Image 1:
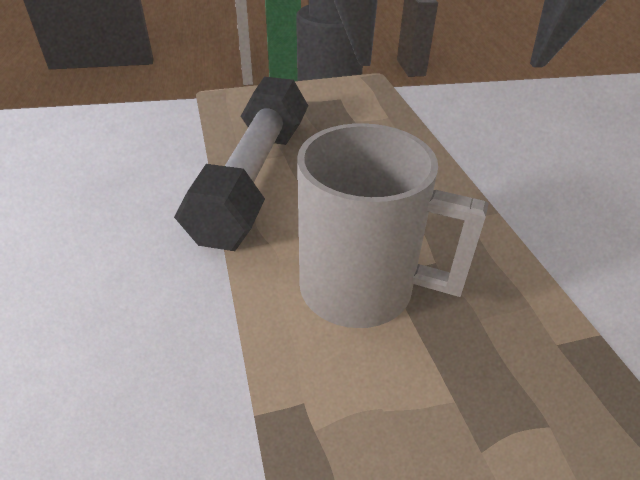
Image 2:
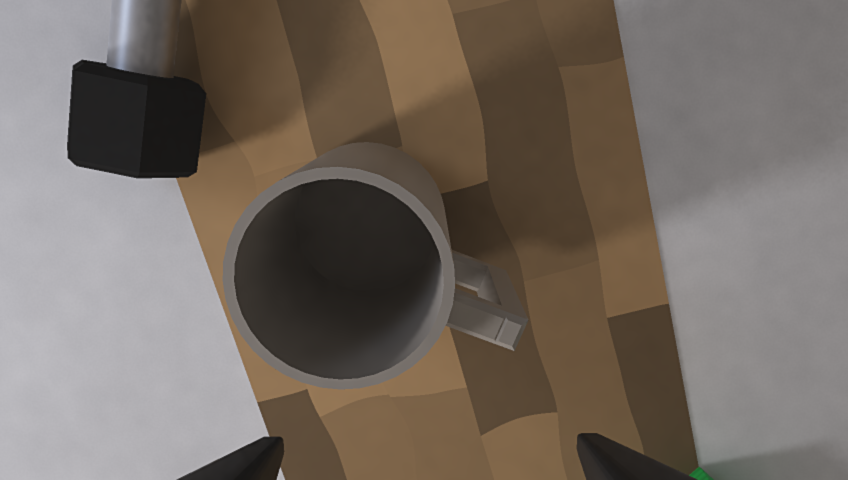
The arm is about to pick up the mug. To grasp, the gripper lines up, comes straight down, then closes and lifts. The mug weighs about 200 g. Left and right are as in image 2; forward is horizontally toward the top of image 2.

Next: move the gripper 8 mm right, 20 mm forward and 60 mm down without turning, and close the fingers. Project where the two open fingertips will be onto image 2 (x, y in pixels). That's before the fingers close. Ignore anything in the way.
(348, 278) and (559, 275)

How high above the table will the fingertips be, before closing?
91 mm

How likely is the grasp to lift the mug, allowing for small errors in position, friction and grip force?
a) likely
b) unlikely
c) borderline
c
